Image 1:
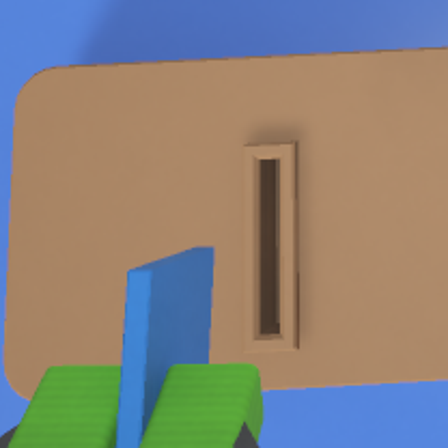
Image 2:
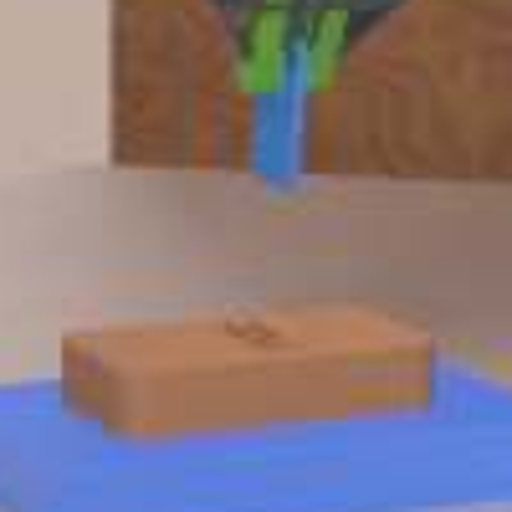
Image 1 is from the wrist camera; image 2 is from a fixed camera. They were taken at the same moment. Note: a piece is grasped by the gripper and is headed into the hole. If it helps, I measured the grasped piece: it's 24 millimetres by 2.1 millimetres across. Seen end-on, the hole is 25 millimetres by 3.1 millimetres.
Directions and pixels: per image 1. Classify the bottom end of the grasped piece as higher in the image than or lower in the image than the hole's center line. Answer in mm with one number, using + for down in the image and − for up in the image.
+9.6

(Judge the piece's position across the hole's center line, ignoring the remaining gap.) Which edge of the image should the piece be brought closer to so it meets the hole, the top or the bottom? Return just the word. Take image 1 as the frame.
top

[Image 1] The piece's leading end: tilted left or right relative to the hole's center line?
left

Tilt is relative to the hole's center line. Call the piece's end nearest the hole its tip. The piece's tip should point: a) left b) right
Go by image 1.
b

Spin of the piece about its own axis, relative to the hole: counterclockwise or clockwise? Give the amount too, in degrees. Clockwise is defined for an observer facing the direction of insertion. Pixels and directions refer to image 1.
clockwise, 2.5°

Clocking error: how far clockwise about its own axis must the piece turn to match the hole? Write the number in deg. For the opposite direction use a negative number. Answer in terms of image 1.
-2.5

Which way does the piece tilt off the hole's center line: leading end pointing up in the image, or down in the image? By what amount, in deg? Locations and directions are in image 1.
down, 0.6°

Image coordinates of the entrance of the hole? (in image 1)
(268, 245)

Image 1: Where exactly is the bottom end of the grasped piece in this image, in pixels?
(200, 354)

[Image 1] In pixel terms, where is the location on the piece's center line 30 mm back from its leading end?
(135, 409)

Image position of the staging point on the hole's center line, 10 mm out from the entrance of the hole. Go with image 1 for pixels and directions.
(253, 251)

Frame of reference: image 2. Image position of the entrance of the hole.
(261, 329)

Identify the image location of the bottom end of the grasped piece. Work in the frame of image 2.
(273, 184)

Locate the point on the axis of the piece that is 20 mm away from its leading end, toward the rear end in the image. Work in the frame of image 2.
(280, 93)

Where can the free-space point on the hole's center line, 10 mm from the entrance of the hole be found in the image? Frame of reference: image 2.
(261, 284)

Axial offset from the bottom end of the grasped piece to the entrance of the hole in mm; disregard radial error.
33.5 mm

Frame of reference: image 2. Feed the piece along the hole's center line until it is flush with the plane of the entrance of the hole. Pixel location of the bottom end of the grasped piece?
(274, 336)

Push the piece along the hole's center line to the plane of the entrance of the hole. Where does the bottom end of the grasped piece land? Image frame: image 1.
(263, 314)
